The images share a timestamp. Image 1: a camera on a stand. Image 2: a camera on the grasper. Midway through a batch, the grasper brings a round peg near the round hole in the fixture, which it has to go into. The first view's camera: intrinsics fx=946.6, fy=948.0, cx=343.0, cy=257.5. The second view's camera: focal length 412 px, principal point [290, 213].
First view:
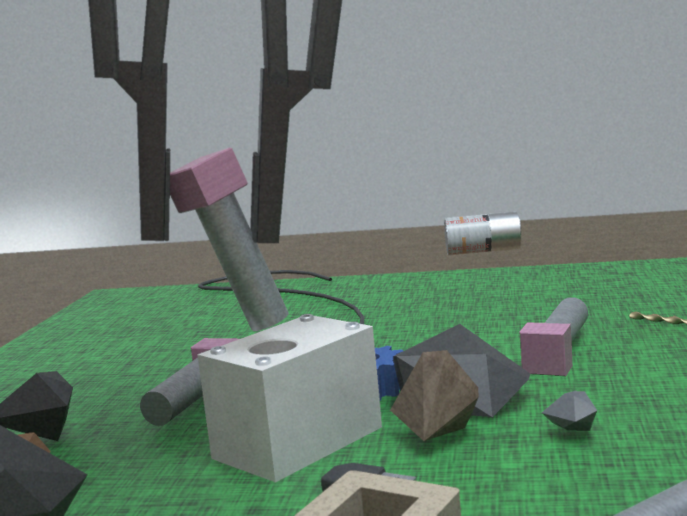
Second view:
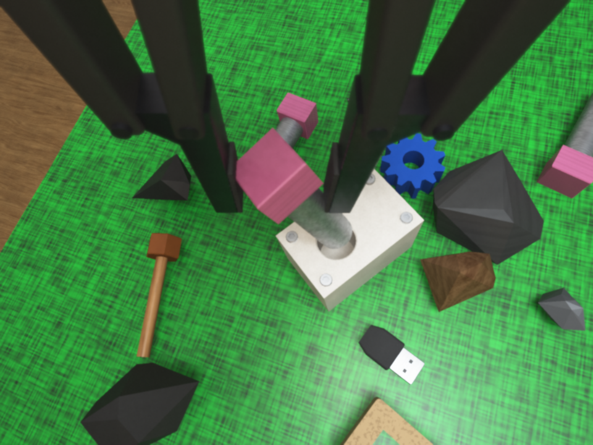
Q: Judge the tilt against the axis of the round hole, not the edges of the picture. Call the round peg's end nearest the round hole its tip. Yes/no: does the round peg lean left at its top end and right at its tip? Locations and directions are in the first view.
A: yes
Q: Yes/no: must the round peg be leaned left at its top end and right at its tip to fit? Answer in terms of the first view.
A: no
